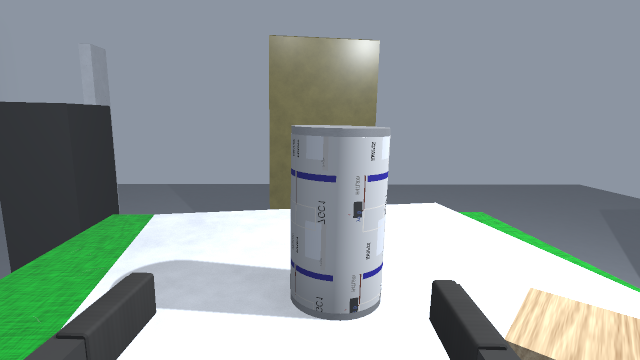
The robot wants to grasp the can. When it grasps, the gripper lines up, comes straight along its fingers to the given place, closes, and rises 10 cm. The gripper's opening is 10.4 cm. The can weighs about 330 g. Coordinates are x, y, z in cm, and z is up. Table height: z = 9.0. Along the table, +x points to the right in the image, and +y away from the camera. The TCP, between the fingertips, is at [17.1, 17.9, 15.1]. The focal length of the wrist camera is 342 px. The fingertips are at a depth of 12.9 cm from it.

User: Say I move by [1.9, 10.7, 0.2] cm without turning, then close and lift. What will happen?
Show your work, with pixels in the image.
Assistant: Open fingertips: [257, 212] and [409, 215]
Their height above the table: 6.3 cm
Way in: clear.
The fingers overlap it by 2.7 cm from their tips.
Width at the pads: 6.4 cm
Once gripped, the pads press on it about 10° from head-on.
Weight: about 330 g
Center of mass: [337, 214]
The pads can hold that.
Answer: It's held firmly, and lifts cleanly.

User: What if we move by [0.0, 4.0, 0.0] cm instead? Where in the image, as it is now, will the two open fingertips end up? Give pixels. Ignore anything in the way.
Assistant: [194, 252] and [404, 257]

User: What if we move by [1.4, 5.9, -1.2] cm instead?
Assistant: [231, 259] and [419, 263]

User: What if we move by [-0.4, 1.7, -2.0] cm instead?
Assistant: [167, 314] and [405, 320]
